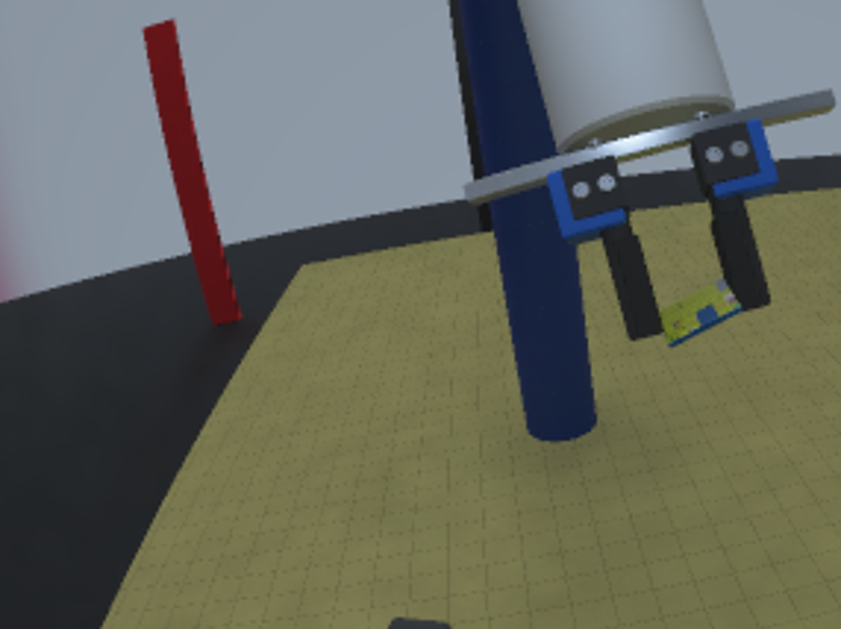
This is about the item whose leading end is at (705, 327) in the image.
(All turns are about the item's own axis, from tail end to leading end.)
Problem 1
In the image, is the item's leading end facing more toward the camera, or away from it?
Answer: toward

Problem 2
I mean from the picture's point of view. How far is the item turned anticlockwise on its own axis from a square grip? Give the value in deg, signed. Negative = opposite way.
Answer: 14
